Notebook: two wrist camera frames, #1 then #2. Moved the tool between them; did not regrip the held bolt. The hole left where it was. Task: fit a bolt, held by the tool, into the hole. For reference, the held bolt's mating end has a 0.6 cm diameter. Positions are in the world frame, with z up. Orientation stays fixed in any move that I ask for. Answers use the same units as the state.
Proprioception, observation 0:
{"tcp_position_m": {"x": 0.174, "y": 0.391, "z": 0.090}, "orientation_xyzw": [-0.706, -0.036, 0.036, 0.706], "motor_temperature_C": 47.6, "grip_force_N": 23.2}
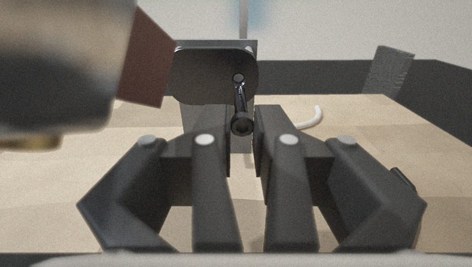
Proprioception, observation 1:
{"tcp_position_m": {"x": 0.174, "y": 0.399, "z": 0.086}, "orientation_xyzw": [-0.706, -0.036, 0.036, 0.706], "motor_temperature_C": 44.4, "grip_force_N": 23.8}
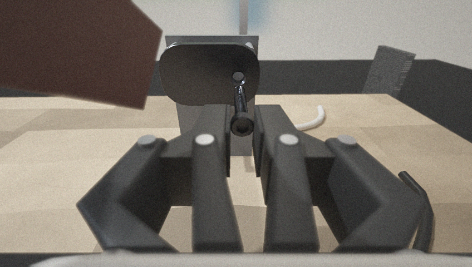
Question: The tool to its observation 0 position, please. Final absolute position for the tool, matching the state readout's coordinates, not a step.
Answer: {"x": 0.174, "y": 0.391, "z": 0.090}
